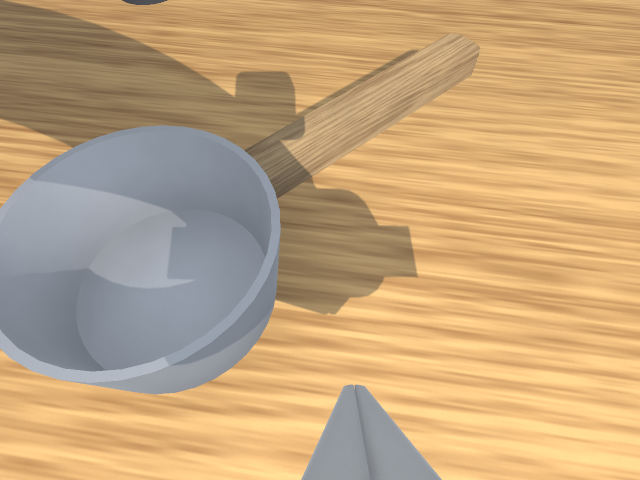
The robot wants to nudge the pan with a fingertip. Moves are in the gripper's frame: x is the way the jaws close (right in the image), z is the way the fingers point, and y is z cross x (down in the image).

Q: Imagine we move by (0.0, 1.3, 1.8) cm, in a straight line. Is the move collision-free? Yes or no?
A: Yes

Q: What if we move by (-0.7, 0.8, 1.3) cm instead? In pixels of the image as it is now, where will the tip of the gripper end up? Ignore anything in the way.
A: (332, 395)
